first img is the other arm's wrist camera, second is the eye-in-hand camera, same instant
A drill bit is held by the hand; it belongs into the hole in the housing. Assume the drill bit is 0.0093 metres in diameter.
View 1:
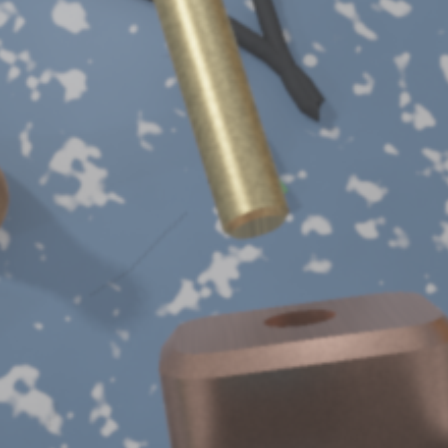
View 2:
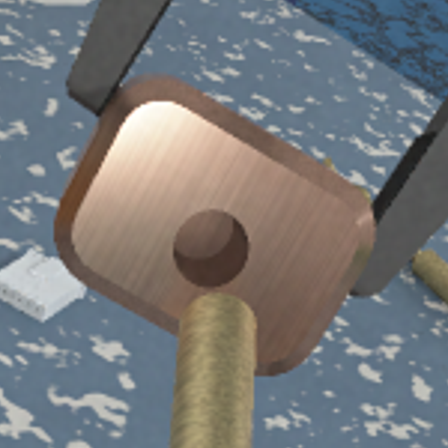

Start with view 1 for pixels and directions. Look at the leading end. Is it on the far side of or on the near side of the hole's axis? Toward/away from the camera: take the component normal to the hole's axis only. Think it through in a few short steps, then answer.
Leading end at (258, 227), hole at (299, 318)
Gap along the axis ≈ 11.7 mm
Pushed straight in, it lands at (268, 313)
Its miss has a component of 8.8 px to the far side
Scale that way ≈ 1.56 px/mm
Offset = 8.8 / 1.56 = 5.6 mm
=> Far side

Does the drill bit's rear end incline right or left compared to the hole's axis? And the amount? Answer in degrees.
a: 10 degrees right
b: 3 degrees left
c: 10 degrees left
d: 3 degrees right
c

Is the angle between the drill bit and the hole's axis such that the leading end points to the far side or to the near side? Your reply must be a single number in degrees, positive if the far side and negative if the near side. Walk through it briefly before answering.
If it were straight, the drill bit would be seen about 83° from end-on
It's seen about 108° from end-on
Its rear end leans 108 - 83 = 25° to the far side, so its leading end points to the near side
=> -25

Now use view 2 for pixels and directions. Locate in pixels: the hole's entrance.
(210, 249)

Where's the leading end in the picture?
(217, 320)

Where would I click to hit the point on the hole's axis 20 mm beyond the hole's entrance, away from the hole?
(221, 272)

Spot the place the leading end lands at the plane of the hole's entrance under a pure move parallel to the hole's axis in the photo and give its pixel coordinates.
(212, 304)
